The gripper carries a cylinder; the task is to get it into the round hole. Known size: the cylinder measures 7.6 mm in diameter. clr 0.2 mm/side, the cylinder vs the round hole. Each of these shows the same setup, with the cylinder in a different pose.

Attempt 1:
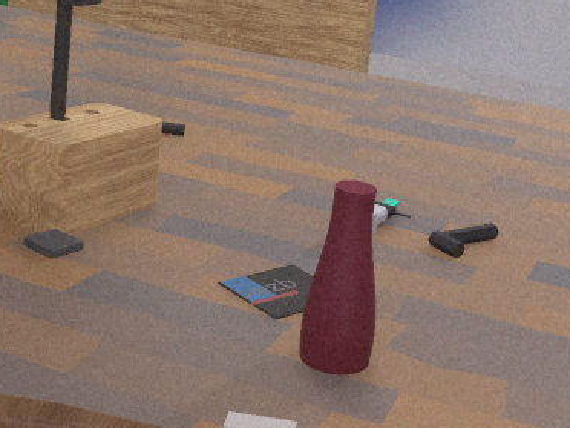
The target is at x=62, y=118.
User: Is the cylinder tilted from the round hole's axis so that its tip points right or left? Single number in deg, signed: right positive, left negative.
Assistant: -1

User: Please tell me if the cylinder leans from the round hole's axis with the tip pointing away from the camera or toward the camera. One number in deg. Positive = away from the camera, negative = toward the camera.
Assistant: 1

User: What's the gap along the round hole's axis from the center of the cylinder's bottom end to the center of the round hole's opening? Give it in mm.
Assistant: 0.2 mm

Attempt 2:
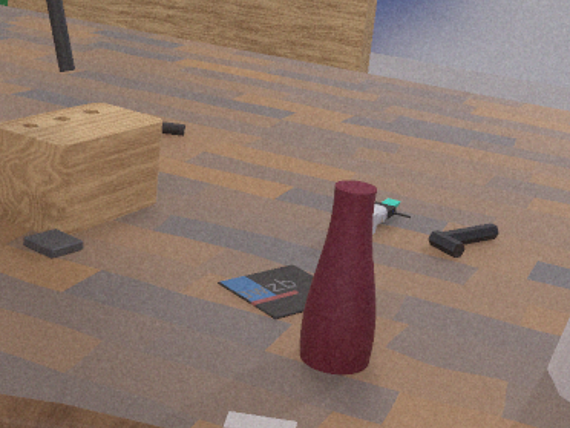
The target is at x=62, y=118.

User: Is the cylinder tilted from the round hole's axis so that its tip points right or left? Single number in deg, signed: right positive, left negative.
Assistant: 13

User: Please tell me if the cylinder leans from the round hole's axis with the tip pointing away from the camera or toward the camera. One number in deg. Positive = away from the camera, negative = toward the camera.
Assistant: -11

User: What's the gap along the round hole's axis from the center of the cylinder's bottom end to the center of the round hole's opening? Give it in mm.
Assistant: 24.1 mm

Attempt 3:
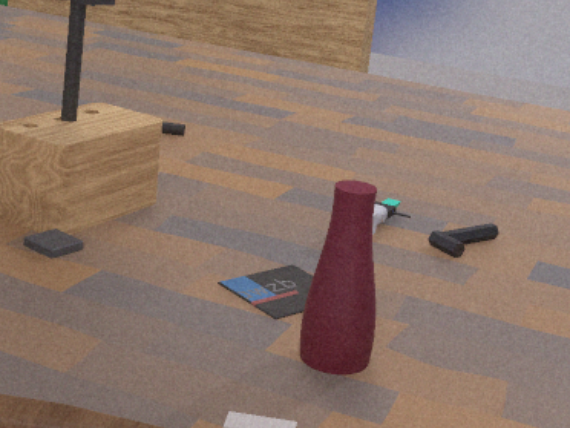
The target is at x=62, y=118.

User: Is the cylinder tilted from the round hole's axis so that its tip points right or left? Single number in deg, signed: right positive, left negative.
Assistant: -2

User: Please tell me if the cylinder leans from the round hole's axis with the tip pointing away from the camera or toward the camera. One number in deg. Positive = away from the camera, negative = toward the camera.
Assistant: -2

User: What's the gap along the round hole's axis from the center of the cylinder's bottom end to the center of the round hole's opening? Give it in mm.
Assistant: 0.3 mm

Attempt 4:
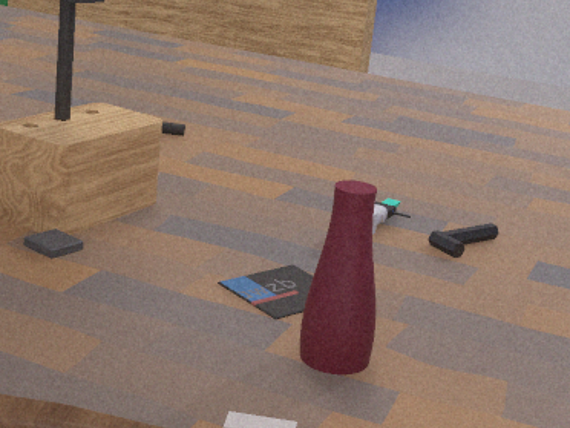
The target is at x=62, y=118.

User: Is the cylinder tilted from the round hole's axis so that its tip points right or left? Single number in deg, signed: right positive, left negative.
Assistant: 0

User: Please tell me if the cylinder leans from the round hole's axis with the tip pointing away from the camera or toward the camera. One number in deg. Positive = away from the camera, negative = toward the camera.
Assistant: -1

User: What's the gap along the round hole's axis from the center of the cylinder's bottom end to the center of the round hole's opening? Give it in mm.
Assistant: 0.6 mm

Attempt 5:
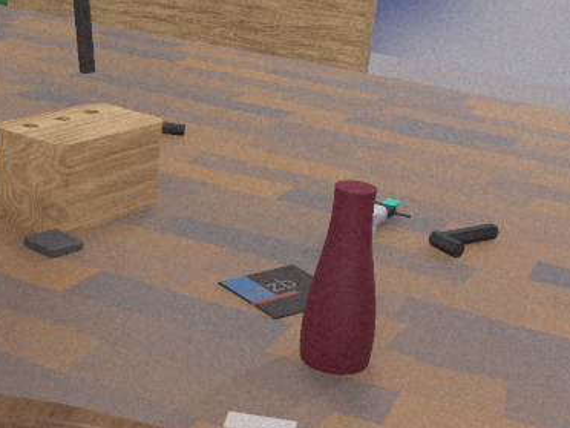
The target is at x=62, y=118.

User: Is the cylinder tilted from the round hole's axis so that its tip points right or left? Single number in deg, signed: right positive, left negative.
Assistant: 8

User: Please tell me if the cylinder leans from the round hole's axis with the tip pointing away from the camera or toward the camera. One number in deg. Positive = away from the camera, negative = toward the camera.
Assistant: 2

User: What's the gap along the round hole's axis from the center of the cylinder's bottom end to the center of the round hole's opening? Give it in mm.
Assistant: 25.9 mm
